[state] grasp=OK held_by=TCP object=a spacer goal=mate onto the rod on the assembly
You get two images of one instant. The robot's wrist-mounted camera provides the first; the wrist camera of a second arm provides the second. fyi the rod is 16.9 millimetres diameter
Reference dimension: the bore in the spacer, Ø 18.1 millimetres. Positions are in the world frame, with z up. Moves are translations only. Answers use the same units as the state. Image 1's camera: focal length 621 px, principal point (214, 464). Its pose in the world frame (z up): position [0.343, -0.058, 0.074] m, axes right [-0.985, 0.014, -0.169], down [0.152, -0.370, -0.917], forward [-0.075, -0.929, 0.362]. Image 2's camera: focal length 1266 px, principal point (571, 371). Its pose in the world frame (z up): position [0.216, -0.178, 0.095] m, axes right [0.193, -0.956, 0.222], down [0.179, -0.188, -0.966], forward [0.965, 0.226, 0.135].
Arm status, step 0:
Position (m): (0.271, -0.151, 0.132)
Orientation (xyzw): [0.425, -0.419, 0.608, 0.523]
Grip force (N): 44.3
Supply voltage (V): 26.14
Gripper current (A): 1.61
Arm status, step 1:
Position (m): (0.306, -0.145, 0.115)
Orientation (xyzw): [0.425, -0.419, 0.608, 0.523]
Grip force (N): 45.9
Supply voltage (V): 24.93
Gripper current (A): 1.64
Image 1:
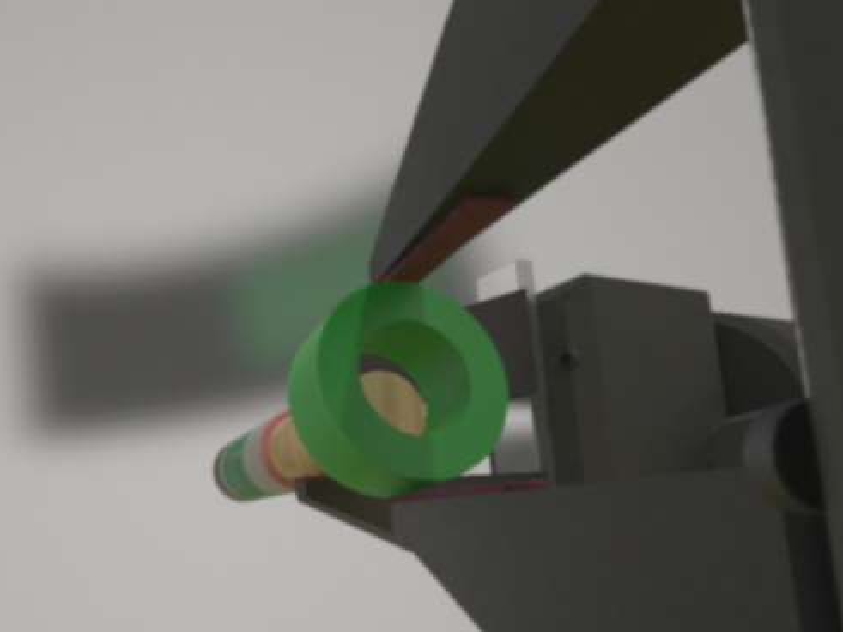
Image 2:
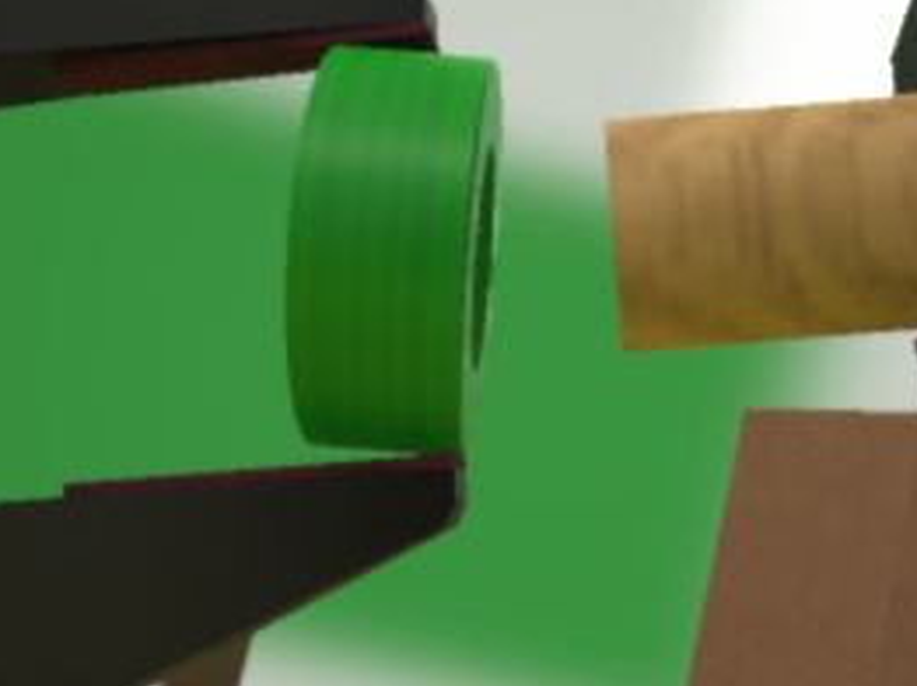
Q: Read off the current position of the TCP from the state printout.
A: (0.306, -0.145, 0.115)
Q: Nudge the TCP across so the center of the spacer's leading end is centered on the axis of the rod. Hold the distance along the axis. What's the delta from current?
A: (-0.006, -0.001, -0.001)
